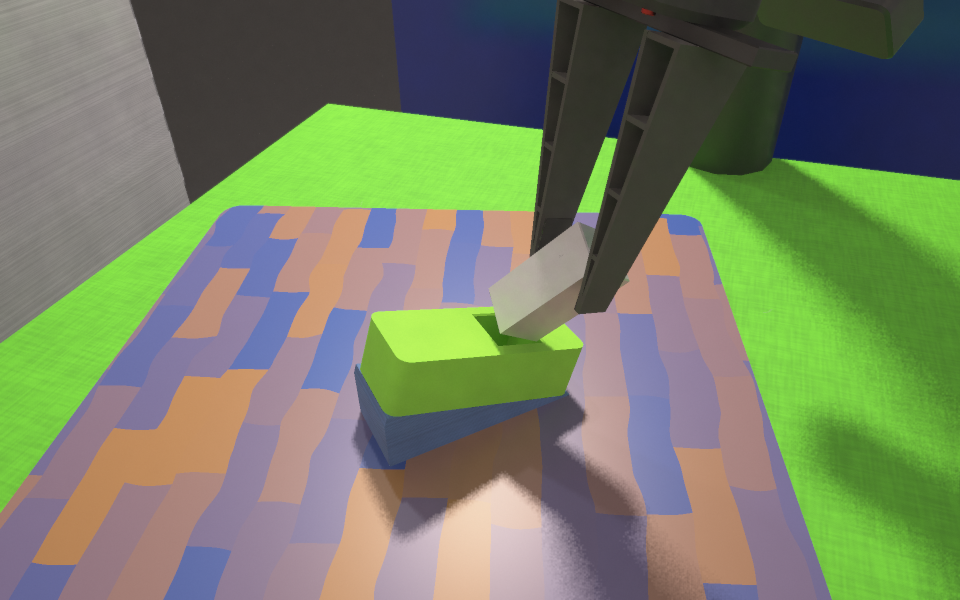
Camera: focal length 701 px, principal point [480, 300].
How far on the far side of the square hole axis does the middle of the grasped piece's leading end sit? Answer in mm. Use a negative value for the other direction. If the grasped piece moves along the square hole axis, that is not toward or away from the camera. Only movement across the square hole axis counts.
-5.1

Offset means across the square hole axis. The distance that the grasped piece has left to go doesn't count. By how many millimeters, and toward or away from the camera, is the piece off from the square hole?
5.1 mm toward the camera.

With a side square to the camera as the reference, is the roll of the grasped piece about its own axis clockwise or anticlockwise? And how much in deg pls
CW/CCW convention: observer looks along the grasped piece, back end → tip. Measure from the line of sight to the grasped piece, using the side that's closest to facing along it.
33° clockwise

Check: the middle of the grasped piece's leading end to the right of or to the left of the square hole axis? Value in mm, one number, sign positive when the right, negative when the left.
-0.3

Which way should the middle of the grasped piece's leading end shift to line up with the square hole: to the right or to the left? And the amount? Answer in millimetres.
0.3 mm right

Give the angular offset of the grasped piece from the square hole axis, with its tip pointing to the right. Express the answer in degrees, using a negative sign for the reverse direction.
-30

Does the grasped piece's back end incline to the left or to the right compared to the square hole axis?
right

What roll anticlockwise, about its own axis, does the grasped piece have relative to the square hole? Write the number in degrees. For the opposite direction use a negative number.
-2

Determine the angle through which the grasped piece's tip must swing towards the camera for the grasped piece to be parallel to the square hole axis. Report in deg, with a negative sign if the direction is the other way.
13

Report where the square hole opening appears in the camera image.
[508, 328]

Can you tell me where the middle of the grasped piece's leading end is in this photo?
[511, 315]

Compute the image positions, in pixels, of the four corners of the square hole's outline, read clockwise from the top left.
[473, 314], [517, 312], [543, 341], [499, 344]

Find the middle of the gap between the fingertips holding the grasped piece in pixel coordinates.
[565, 286]

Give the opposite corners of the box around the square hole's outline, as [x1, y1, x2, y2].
[473, 312, 543, 344]

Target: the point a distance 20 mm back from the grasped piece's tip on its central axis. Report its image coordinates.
[541, 295]

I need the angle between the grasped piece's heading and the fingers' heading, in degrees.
34

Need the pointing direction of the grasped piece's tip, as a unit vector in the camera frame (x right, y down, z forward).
[-0.65, 0.48, 0.59]

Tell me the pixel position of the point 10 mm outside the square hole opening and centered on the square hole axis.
[514, 310]

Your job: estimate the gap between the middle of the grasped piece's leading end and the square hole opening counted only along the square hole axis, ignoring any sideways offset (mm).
9.8

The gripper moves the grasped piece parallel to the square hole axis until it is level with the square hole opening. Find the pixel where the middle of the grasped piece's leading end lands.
[506, 332]

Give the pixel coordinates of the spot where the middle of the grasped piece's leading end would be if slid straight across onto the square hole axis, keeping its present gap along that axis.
[514, 311]
